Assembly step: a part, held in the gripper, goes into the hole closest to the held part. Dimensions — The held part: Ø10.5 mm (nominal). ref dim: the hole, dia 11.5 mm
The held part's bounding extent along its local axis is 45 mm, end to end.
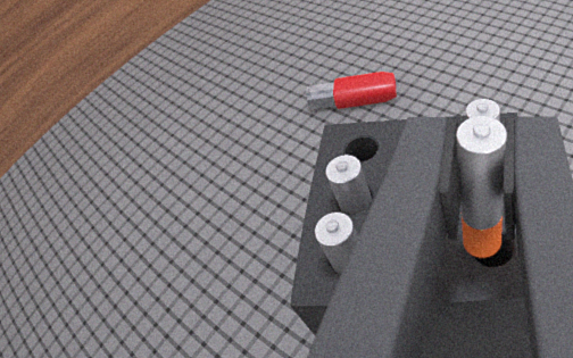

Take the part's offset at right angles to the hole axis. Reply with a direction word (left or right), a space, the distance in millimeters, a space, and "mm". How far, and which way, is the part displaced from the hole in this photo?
left 2.9 mm
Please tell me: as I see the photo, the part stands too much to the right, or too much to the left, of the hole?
Too much to the left
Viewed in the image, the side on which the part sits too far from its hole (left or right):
Left
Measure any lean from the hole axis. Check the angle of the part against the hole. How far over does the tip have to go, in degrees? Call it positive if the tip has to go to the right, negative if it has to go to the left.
+2°
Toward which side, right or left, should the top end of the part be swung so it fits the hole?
left
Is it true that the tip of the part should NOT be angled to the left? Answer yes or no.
yes
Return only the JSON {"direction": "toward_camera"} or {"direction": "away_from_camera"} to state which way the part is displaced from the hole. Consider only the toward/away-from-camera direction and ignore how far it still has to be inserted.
{"direction": "away_from_camera"}
